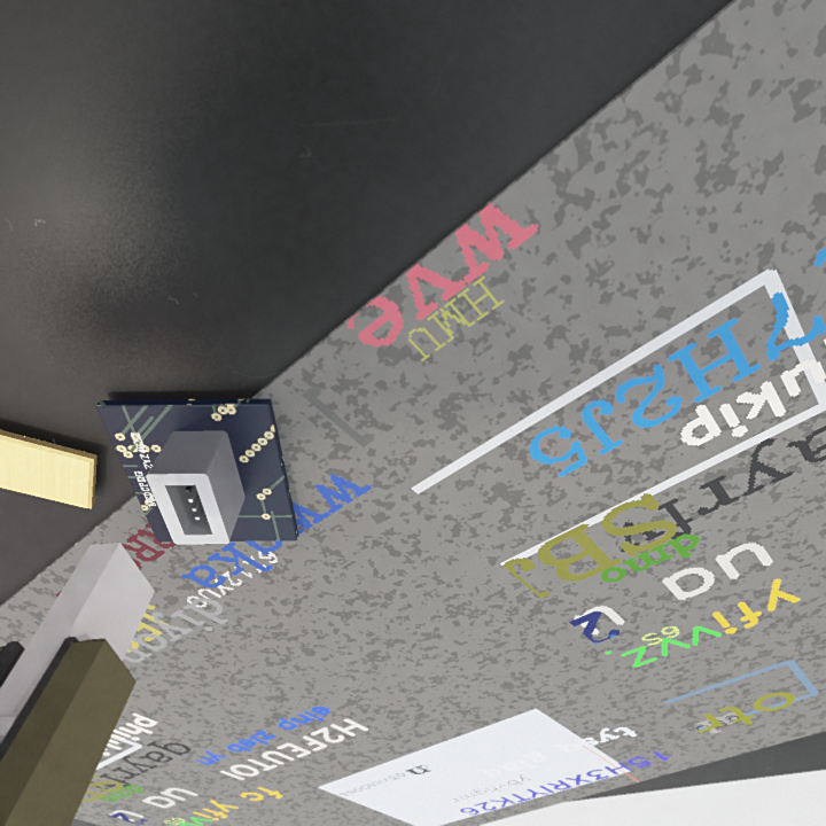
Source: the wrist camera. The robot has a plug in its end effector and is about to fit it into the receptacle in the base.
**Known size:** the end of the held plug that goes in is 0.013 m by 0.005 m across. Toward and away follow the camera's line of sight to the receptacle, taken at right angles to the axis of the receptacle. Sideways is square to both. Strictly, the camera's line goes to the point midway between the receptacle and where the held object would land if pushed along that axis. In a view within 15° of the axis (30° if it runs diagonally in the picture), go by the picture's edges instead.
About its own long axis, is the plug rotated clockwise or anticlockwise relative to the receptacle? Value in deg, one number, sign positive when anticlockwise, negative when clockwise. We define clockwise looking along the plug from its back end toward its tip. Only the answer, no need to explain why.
7.2
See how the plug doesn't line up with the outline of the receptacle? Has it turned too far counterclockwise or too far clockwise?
counterclockwise
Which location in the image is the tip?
[124, 567]
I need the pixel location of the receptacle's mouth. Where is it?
[189, 511]
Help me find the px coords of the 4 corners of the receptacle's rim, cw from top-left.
[164, 485], [195, 484], [213, 534], [184, 535]
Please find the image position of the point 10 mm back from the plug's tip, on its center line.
[95, 622]
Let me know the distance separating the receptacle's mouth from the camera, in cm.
10.9 cm
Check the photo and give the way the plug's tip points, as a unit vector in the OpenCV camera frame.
[-0.01, -0.59, 0.81]
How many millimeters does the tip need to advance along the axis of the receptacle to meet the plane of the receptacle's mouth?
14 mm
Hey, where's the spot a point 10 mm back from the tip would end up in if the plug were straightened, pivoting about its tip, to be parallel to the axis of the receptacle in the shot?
[95, 622]
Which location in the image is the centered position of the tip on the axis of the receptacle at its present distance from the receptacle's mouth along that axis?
[161, 571]
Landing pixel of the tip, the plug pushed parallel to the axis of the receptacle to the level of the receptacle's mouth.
[157, 507]
